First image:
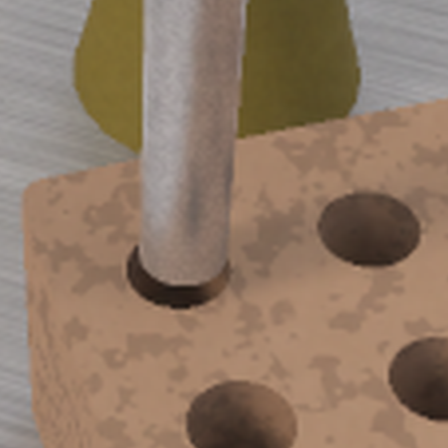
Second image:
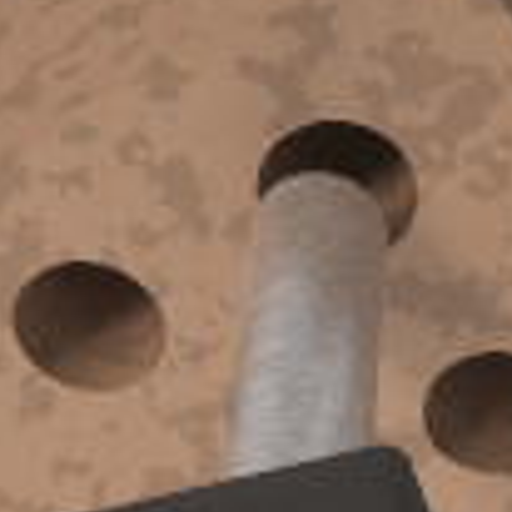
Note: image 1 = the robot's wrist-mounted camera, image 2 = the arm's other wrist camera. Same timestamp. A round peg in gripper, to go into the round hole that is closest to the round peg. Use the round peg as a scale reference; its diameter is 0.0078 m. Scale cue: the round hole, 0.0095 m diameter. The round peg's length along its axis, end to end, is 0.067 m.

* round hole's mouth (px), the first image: (178, 269)
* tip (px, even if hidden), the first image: (183, 261)
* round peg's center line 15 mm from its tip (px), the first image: (189, 139)
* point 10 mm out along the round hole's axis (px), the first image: (182, 191)
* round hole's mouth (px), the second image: (337, 193)
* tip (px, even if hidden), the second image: (321, 221)
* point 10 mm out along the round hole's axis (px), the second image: (328, 292)
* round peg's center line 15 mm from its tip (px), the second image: (305, 377)
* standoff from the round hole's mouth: 2.1 mm
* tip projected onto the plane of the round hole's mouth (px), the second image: (323, 202)
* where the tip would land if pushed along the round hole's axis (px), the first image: (182, 277)
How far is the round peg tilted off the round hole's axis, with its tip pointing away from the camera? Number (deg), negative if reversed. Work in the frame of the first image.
0.0
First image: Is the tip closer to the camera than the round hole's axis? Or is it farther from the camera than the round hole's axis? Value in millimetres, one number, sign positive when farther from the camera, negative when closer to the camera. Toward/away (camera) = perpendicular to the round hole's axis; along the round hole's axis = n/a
-1.0
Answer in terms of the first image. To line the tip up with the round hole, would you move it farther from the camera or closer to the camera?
farther
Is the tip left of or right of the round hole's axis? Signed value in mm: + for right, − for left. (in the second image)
-0.8
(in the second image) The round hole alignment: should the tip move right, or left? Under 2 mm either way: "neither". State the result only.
neither
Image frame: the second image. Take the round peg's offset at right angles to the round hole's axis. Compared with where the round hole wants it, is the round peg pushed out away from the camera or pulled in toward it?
Pushed out
